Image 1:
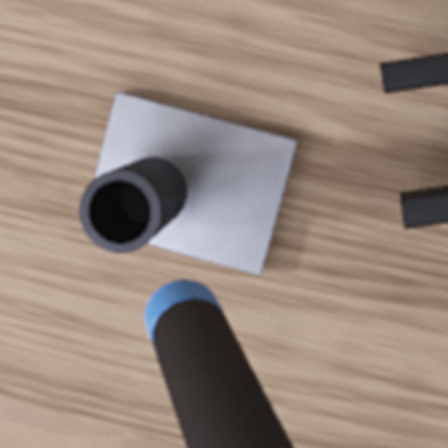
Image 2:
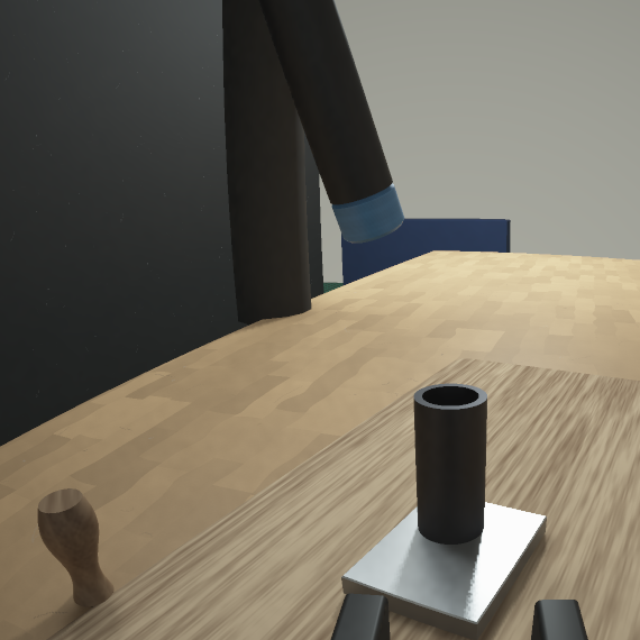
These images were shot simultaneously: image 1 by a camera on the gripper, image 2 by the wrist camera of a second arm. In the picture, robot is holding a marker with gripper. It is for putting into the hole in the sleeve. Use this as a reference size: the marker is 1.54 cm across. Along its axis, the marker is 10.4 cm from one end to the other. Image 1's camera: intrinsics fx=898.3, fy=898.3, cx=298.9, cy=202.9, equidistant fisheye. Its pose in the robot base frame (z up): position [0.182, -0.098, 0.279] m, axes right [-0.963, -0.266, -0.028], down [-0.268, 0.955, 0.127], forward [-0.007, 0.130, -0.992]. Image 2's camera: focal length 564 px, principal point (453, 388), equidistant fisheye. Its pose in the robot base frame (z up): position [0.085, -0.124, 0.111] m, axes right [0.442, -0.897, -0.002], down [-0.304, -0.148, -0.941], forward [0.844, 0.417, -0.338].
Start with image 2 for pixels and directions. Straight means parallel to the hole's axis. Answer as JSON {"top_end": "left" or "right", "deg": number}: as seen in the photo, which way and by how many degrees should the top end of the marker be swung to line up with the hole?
{"top_end": "right", "deg": 16}

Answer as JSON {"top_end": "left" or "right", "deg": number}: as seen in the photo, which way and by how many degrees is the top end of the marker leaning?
{"top_end": "left", "deg": 16}

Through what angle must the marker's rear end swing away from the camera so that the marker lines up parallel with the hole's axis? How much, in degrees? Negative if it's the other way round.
15

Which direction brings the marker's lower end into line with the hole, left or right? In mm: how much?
right, 19.1 mm

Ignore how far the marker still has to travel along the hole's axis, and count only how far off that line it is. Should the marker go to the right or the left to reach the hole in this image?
The right

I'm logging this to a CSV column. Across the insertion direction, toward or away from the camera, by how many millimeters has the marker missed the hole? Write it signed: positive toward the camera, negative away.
19.8

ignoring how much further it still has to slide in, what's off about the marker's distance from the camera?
it's too close
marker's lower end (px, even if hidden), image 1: (181, 312)
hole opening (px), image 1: (119, 212)
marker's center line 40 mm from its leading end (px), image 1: (224, 414)
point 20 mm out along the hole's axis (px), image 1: (100, 223)
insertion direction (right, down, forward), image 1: [0.03, -0.13, 0.99]
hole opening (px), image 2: (450, 395)
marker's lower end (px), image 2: (375, 230)
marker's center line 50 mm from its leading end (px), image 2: (307, 31)
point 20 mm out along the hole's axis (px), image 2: (450, 329)
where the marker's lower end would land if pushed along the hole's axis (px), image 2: (382, 423)
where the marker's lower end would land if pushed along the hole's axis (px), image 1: (211, 264)

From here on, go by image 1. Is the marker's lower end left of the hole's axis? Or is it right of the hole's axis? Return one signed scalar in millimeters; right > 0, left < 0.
24.0
